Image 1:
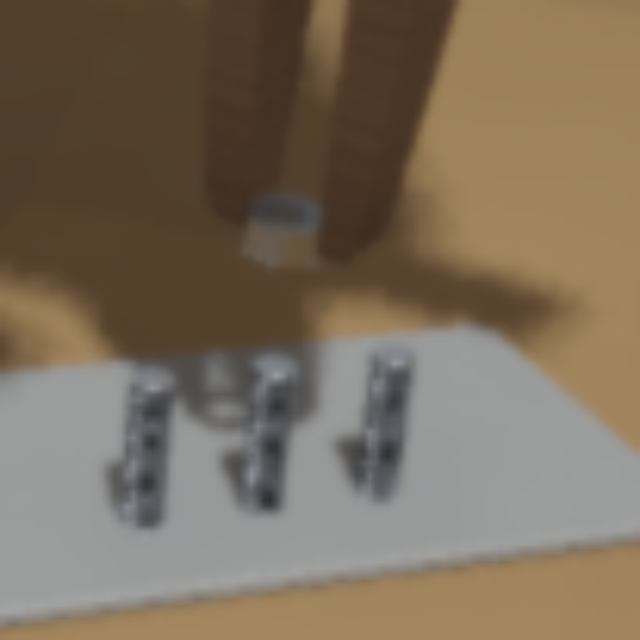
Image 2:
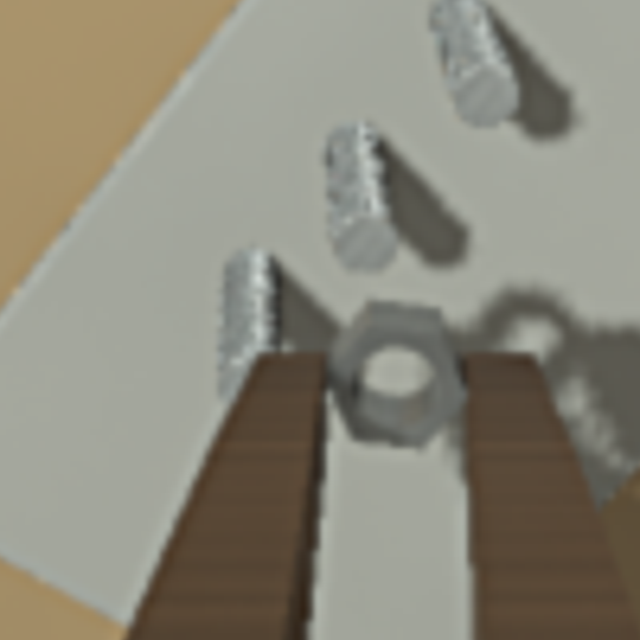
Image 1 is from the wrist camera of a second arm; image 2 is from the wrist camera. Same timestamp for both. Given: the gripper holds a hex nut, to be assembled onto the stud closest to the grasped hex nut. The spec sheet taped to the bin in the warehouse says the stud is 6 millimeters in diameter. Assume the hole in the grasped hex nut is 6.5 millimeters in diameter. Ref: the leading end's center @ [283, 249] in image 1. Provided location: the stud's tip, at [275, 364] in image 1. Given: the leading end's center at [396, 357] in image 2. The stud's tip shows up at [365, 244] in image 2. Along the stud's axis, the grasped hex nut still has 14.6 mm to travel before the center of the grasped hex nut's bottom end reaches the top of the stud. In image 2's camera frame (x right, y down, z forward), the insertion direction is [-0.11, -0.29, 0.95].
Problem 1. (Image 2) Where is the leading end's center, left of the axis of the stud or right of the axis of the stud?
Right
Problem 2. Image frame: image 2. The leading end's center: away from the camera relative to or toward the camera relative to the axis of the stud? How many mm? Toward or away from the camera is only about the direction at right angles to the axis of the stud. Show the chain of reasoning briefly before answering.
Image 2: leading end at [396, 357], stud at [365, 244]
Image 1: leading end at [283, 249], stud at [275, 364]
Let g be the gap along the axis, d the offset away from image 2's camera, and s the offset to the right in image 2
s ≈ 1.2 mm
In image 2 it looks 9.0 mm out along the axis: 0.46 g + 0.89 d - 0.01 s = 9.0
In image 1 it looks 14.4 mm out along the axis: 0.91 g + 0.39 d + 0.14 s = 14.4
Solving: g = 14.5 mm, d = 2.6 mm
Answer: Away, 2.6 mm
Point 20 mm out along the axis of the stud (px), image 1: [289, 217]
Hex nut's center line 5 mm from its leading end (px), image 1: [289, 214]
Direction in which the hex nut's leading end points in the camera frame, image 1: [-0.10, 0.82, 0.56]
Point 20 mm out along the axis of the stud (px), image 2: [381, 369]
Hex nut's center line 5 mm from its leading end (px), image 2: [395, 388]
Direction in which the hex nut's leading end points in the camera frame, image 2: [-0.01, -0.22, 0.98]
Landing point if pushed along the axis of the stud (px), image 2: [383, 268]
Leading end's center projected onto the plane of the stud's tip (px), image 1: [273, 355]
